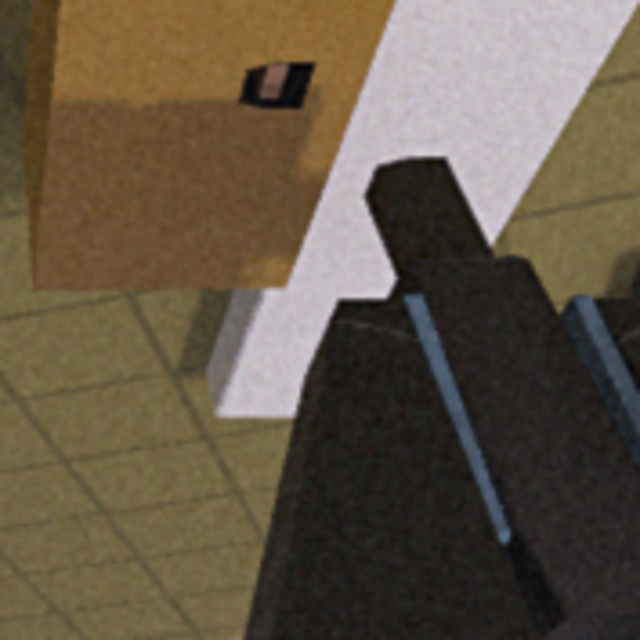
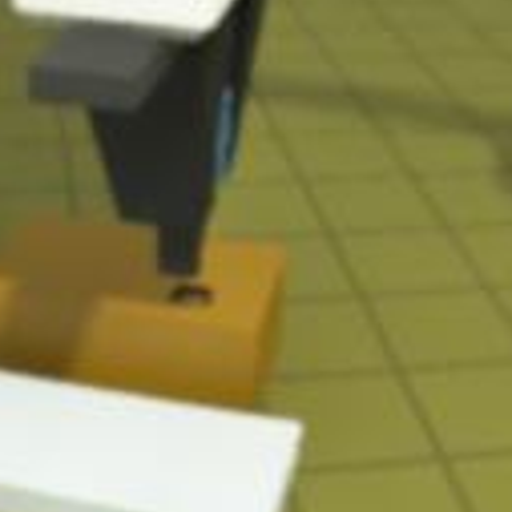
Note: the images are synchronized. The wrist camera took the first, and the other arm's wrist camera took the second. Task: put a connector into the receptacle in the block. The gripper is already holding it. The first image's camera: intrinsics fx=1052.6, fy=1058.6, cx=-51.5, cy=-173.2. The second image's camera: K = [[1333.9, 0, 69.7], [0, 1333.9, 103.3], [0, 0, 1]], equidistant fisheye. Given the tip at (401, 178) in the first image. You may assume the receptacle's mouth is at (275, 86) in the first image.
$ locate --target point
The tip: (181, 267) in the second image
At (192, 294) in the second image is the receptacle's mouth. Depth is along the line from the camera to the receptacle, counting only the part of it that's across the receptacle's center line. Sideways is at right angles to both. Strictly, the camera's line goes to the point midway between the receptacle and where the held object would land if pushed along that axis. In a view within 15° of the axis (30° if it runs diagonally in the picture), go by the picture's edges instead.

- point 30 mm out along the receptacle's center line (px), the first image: (355, 346)
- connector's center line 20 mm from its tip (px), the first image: (486, 368)
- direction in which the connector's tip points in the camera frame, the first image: [-0.06, -0.61, 0.79]
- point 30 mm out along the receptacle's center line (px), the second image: (197, 163)
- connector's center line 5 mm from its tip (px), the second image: (181, 246)
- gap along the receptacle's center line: 12.0 mm
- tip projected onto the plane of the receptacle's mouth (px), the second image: (179, 319)
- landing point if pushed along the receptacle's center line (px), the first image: (366, 86)
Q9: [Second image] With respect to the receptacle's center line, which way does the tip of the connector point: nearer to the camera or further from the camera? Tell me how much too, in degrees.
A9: 3 deg further
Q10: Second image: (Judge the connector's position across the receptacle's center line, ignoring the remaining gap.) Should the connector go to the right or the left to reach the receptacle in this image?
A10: The right
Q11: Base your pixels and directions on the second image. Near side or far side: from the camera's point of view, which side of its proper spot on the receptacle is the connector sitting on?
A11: Near side
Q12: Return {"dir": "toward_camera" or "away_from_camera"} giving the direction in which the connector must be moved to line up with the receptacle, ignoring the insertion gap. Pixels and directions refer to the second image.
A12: {"dir": "away_from_camera"}
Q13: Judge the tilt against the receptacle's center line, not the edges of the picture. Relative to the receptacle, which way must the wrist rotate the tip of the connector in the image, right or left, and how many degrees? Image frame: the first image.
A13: Right, 3 degrees
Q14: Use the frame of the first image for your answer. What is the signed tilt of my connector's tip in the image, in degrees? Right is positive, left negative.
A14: -3°
